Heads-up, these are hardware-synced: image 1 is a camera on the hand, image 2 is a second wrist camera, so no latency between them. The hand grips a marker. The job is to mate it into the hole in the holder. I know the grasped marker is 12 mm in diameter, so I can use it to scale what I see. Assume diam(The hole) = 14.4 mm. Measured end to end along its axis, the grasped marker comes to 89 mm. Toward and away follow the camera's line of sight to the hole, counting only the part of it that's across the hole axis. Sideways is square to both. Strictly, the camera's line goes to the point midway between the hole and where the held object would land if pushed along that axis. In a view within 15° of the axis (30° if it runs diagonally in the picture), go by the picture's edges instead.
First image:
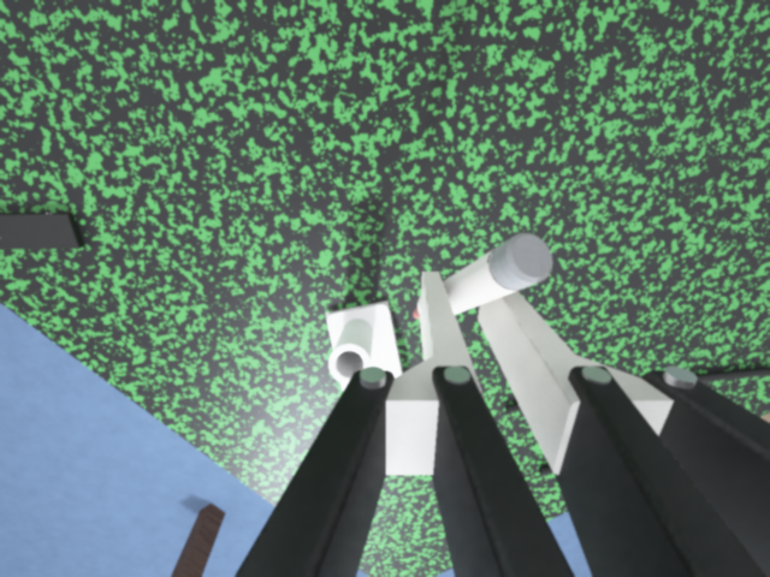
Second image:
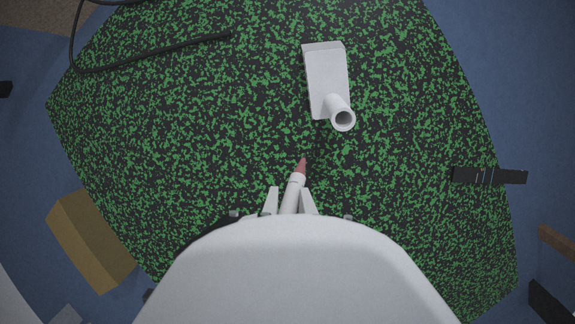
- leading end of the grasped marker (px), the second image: (305, 153)
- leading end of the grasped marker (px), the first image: (412, 316)
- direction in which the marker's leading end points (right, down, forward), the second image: [0.25, -0.72, 0.64]
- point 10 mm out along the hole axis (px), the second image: (346, 123)

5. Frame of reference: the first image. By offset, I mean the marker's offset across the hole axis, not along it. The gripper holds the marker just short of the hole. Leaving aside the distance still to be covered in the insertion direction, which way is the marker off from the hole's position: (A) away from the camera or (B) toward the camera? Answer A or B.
B

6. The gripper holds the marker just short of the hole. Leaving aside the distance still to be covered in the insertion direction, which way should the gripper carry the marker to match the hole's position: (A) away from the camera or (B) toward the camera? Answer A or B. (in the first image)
A
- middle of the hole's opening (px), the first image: (349, 364)
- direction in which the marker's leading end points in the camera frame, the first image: [-0.23, 0.23, 0.95]
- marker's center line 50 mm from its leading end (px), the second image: (289, 204)
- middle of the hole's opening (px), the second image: (343, 119)

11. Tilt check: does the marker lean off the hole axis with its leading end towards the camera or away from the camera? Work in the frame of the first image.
away

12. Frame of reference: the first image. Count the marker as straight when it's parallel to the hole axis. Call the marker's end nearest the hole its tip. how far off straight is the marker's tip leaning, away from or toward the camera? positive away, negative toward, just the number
+23°

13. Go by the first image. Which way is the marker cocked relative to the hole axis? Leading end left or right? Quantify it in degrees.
left, 12°

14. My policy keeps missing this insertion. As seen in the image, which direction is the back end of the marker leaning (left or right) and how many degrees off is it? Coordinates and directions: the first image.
Right, 12 degrees
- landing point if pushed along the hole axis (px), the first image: (410, 311)
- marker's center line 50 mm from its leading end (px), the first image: (458, 293)
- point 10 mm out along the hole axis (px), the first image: (347, 371)
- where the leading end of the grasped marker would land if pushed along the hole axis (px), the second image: (304, 147)
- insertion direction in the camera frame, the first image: [0.00, -0.15, 0.99]

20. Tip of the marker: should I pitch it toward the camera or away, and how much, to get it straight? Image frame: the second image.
Away, 15°

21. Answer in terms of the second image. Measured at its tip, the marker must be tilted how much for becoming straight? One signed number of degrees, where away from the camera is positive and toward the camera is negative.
+15°

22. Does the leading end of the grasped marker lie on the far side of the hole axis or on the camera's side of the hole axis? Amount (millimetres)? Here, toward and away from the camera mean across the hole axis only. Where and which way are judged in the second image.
far side, 12.7 mm
